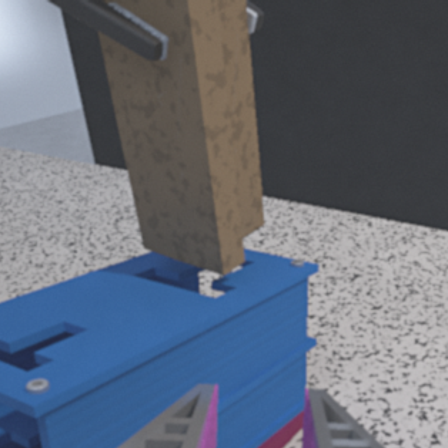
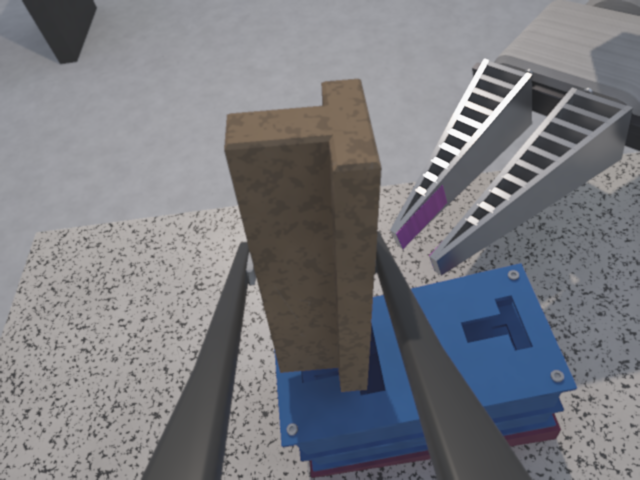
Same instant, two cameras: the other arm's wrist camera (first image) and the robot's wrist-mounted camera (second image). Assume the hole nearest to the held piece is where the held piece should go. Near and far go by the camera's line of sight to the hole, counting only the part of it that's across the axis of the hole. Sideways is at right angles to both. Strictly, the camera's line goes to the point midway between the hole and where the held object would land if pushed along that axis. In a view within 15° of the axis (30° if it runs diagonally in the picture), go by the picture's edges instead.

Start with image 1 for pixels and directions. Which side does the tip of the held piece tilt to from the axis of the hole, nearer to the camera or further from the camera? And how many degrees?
10.6° further

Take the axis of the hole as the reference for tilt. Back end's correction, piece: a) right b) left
a

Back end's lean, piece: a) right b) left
b

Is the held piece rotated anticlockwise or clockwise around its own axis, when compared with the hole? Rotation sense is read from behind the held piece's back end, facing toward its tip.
clockwise

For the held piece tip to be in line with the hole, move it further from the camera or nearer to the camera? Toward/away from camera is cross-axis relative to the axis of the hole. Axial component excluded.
nearer

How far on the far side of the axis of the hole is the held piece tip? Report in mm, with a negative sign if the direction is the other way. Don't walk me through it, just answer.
4.7

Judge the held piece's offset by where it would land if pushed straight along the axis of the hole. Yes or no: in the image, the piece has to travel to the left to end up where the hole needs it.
Yes

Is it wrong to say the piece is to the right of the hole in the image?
No

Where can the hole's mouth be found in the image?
x=207, y=271

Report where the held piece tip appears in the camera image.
x=217, y=242

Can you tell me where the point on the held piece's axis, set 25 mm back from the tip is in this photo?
x=208, y=172

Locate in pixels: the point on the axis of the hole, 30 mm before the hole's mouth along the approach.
x=203, y=182

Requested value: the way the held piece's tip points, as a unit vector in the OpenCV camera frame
[0.02, 0.81, 0.59]

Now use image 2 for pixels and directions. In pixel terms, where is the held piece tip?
x=320, y=355

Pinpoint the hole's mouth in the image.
x=338, y=359

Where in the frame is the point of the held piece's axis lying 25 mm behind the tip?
x=317, y=325

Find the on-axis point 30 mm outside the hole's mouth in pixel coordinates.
x=323, y=331

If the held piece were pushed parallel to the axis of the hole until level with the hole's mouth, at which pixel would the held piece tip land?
x=325, y=362

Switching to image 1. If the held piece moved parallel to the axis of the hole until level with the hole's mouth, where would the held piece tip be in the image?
x=218, y=266
